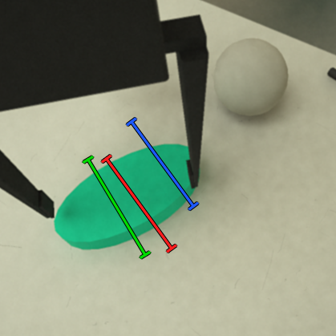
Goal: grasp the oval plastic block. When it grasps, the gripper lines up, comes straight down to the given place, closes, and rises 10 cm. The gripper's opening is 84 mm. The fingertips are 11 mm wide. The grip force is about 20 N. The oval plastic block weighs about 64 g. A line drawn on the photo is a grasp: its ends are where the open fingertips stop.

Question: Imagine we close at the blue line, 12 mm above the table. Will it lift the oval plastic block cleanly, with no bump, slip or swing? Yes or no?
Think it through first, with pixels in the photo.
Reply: Open fingertips: [131, 121] and [193, 206]
Way in: clear.
The fingers overlap it by 5 mm from their tips.
Width at the pads: 44 mm
Once gripped, the pads press on it about 15° from head-on.
Weight: about 64 g
Center of mass: [131, 195], 29 mm horizontally from the middle of where it's gripped
The pads can hold that.
Answer: Yes
